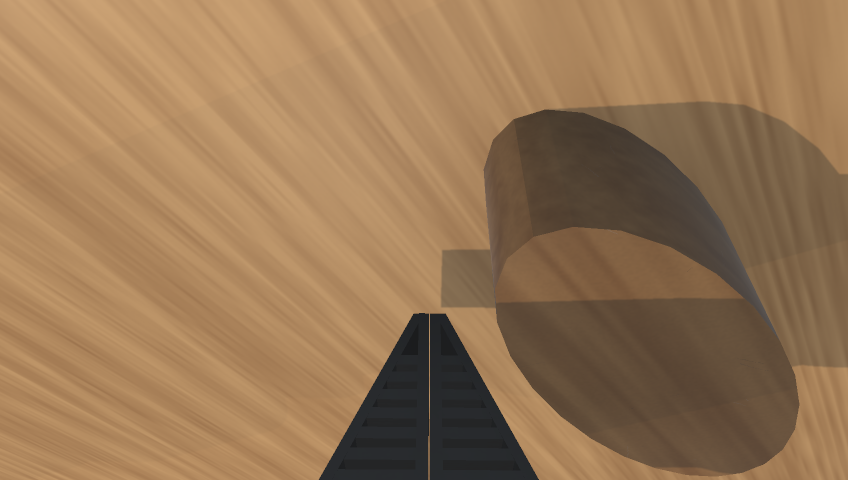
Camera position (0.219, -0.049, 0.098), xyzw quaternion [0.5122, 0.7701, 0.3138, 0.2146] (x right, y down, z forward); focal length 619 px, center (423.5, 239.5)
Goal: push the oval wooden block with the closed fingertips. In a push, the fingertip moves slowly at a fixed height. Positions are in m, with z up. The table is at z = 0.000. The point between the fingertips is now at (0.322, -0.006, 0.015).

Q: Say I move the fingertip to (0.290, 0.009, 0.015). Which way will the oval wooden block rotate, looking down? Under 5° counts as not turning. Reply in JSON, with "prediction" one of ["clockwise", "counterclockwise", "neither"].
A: {"prediction": "clockwise"}

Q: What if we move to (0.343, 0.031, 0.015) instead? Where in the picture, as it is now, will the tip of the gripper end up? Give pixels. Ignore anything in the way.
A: (526, 414)

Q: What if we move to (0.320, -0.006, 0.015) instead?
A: (432, 331)

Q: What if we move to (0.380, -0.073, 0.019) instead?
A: (89, 413)

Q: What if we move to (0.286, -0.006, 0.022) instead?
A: (508, 255)

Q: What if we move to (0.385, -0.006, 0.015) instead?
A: (343, 457)
